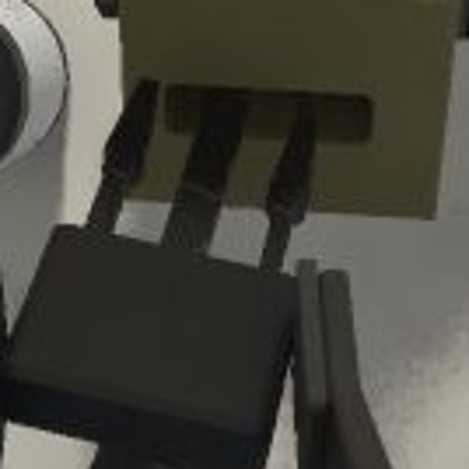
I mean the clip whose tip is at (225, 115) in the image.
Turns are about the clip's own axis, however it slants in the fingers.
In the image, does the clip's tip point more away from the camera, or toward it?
Away
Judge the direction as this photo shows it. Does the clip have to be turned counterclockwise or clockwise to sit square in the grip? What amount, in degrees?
Counterclockwise, 7 deg
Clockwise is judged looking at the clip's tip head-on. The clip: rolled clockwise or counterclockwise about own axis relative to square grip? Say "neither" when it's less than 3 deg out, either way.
Counterclockwise
